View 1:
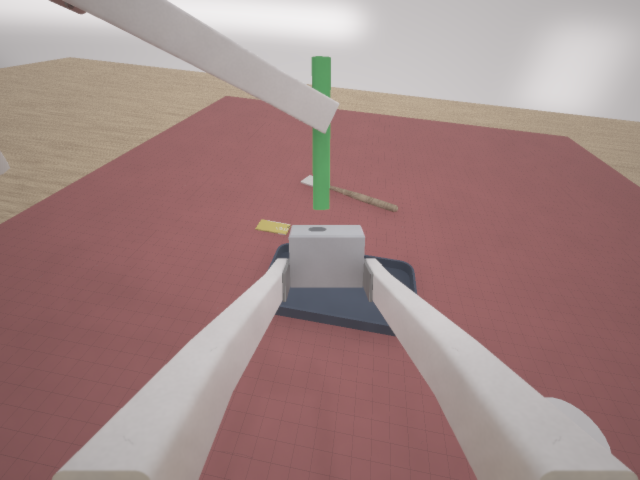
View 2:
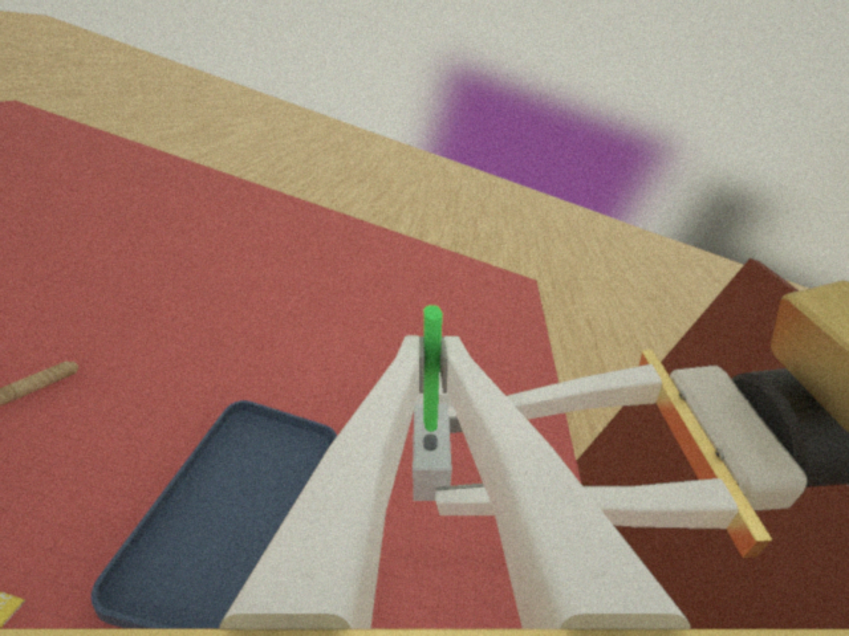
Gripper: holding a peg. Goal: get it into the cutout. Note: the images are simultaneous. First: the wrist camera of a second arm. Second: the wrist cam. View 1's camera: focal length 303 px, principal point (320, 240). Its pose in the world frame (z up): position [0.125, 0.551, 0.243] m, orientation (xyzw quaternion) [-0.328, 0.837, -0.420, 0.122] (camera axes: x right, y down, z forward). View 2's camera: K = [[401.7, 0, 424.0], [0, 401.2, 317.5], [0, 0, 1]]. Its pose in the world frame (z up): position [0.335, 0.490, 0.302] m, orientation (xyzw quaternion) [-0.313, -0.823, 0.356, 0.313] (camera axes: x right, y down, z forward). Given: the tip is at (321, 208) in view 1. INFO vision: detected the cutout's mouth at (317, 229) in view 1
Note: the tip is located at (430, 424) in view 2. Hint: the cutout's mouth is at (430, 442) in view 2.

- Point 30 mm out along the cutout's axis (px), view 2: (431, 403)
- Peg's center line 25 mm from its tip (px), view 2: (431, 389)

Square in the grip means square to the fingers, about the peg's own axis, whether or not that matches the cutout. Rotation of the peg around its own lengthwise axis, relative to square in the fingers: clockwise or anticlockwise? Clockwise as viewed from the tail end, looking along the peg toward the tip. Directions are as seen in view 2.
Anticlockwise
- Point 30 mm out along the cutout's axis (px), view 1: (317, 172)
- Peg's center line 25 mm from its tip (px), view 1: (321, 159)
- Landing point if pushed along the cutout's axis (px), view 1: (321, 229)
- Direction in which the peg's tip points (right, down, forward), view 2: [0.00, 0.77, 0.64]
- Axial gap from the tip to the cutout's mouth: 11.5 mm

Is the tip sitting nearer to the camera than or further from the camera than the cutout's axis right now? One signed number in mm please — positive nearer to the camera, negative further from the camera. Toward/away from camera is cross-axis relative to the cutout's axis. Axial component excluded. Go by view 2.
-2.1

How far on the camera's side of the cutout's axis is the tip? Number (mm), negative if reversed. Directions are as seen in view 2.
-2.1

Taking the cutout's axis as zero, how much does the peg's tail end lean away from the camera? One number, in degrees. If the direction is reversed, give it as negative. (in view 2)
0
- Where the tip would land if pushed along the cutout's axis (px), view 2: (430, 438)
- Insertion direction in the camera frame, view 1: [0.00, 0.93, 0.36]
